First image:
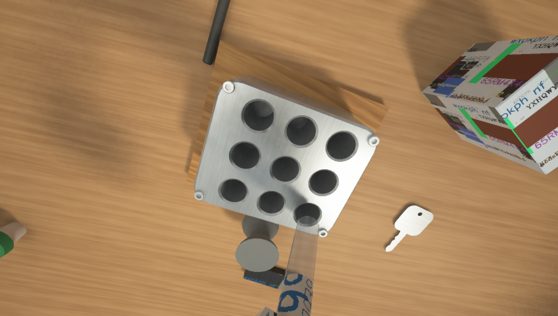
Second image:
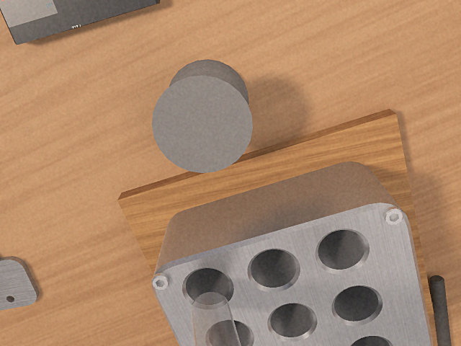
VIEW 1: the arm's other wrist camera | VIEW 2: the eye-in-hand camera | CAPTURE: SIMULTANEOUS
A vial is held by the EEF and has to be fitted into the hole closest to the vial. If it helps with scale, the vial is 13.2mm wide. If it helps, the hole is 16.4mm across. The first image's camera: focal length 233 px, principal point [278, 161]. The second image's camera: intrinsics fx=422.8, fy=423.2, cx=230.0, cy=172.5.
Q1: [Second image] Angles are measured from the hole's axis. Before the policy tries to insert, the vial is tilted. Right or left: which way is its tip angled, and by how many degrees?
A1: Left, 8 degrees
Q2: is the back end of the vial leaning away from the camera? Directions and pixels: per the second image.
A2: no
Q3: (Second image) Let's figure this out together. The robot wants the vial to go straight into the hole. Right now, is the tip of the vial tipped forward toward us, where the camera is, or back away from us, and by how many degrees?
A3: Back away from us, 10 degrees.
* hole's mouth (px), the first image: [307, 215]
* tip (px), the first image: [308, 224]
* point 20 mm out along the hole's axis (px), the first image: [311, 236]
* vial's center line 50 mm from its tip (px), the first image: [295, 301]
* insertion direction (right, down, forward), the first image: [0.00, -0.39, 0.92]
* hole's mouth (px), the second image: [208, 289]
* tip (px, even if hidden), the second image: [209, 307]
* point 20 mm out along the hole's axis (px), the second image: [204, 329]
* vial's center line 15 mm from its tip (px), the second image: [215, 334]
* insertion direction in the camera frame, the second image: [0.00, -0.39, 0.92]
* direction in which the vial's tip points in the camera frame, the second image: [-0.16, -0.24, 0.96]
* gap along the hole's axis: 10.0 mm
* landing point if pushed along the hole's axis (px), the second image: [211, 289]
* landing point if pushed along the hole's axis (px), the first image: [306, 214]
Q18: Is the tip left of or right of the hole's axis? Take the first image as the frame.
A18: left
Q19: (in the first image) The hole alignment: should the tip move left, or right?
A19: right
